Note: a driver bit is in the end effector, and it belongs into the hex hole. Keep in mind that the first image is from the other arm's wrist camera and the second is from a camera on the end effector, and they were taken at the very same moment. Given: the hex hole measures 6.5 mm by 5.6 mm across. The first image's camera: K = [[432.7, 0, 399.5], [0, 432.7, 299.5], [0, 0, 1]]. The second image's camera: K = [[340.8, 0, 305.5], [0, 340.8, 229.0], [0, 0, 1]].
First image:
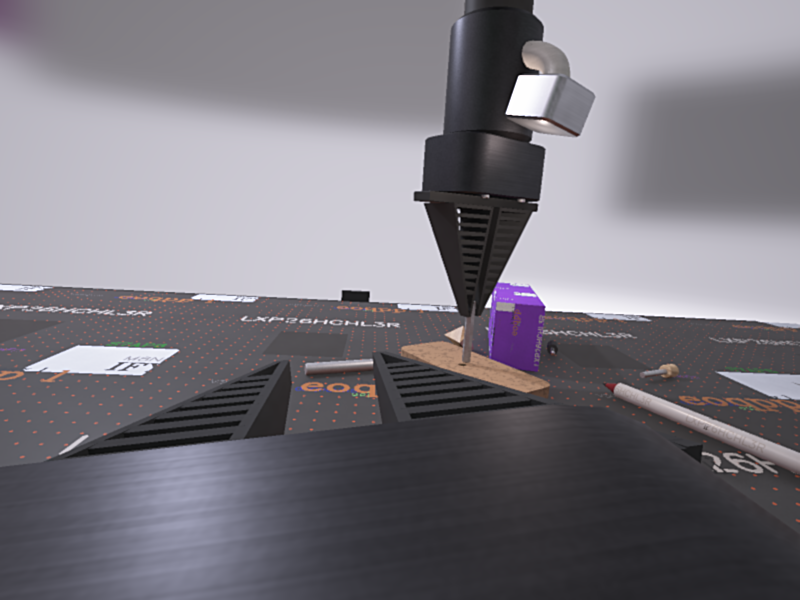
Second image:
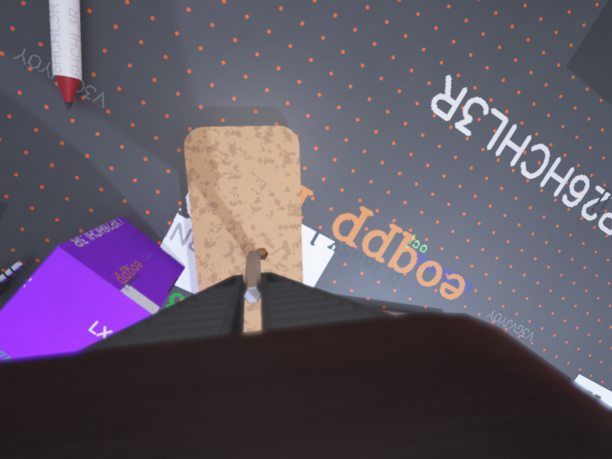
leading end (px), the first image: (465, 361)
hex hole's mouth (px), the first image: (462, 364)
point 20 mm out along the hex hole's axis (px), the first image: (464, 337)
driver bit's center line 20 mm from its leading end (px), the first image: (468, 334)
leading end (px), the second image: (253, 256)
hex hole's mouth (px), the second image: (261, 253)
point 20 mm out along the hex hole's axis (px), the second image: (262, 268)
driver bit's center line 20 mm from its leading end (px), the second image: (253, 270)
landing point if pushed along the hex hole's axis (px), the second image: (253, 255)
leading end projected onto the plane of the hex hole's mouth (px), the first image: (465, 363)
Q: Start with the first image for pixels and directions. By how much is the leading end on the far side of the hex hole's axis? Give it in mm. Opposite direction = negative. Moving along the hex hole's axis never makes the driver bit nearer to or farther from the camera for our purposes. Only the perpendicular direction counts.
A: 2.7
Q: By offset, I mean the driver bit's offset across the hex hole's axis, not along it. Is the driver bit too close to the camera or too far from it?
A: Too far
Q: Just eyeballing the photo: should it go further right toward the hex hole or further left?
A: It should go further left.
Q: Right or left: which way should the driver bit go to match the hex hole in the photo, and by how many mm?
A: Left, 2.4 mm
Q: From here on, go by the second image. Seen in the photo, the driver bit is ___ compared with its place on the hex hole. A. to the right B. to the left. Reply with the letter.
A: B
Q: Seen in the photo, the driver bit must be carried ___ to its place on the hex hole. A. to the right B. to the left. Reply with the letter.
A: A
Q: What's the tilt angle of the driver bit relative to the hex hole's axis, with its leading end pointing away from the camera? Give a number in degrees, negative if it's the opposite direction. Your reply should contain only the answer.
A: 0
